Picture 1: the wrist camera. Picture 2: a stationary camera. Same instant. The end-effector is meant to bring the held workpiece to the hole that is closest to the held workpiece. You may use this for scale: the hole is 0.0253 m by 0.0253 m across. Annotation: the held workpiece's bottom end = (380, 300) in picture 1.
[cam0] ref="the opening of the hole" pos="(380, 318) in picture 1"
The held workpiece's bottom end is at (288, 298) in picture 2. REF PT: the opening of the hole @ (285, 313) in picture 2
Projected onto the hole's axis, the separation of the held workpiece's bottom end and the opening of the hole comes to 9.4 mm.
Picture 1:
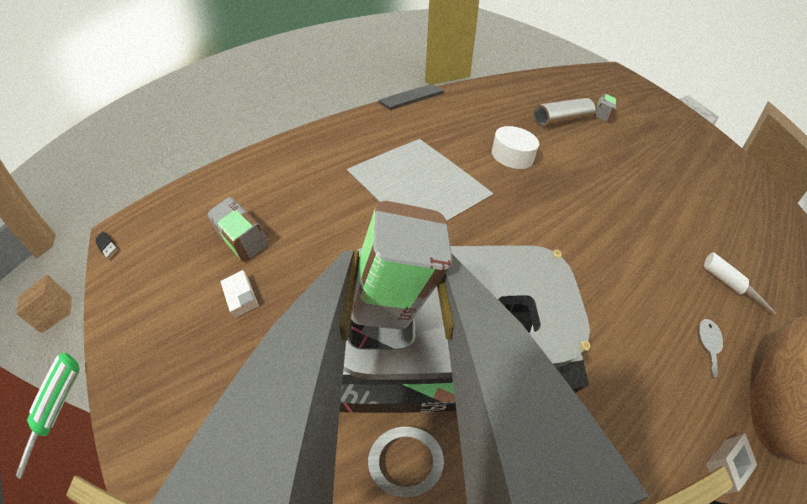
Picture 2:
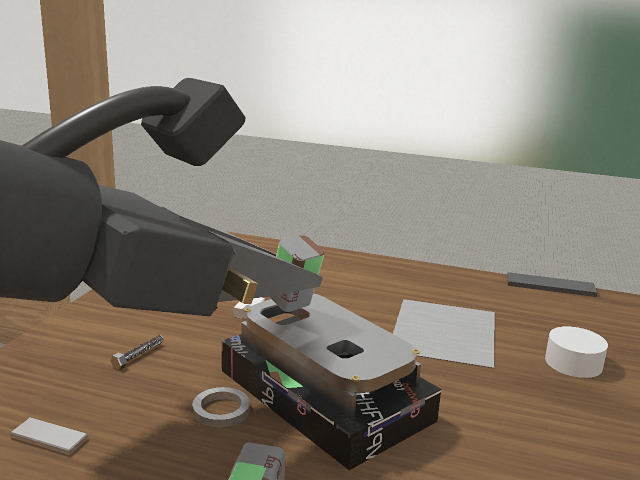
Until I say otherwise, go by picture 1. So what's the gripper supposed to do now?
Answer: Tilt the held workpiece's upper end 16° to the left, pivoting on its lower end. Move the held workpiece 0.0026 m nearer to the camera. Then slide it straight in.
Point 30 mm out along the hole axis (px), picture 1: (376, 276)
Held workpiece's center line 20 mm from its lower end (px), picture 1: (394, 271)
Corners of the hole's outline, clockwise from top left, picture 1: (351, 290), (411, 290), (413, 347), (347, 347)
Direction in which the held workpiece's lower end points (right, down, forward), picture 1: [-0.29, 0.59, 0.75]
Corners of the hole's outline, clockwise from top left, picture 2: (257, 311), (288, 301), (312, 315), (281, 326)
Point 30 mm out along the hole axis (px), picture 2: (286, 269)
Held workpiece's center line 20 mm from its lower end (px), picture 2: (295, 273)
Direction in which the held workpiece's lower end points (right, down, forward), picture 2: [-0.22, 0.82, 0.53]
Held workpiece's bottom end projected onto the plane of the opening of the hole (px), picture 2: (288, 312)
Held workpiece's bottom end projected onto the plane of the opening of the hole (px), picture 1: (381, 312)

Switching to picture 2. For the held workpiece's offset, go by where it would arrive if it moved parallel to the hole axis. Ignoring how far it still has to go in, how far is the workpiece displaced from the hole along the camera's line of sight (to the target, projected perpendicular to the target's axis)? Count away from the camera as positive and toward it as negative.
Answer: +1.5 mm

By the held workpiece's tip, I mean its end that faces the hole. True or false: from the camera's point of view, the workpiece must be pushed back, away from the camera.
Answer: False
